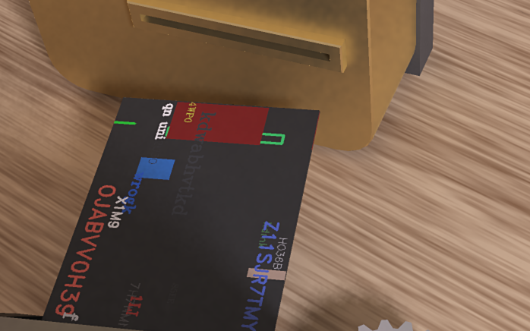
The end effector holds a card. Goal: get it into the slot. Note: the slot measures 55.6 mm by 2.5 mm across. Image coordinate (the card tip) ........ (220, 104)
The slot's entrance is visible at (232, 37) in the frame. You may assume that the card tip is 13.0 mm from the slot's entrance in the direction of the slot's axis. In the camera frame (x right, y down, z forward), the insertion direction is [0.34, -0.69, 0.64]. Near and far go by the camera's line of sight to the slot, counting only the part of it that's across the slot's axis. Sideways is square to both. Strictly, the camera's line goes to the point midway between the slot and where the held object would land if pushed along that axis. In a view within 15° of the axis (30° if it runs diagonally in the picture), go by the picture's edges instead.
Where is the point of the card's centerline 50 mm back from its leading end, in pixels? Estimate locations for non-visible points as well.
(173, 266)
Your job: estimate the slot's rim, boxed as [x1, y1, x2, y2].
[139, 13, 329, 61]
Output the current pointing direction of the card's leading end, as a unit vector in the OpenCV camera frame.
[0.14, -0.79, 0.60]
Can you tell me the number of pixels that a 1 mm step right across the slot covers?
3.8
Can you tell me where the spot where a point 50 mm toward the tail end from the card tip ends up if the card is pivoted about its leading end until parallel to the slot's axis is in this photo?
(128, 246)
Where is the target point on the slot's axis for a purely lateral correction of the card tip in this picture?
(211, 68)
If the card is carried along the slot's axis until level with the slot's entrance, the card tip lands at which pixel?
(241, 72)
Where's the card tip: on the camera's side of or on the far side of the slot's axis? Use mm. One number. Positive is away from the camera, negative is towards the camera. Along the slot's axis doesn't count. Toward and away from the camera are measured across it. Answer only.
10
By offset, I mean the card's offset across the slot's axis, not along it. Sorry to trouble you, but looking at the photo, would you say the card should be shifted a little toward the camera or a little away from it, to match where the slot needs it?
toward
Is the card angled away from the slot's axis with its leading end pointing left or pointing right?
left
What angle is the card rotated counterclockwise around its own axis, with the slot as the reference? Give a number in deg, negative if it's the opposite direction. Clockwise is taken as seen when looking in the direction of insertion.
0
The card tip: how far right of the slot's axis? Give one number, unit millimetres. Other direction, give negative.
7
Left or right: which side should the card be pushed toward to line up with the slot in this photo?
left
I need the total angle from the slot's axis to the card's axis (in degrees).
13°
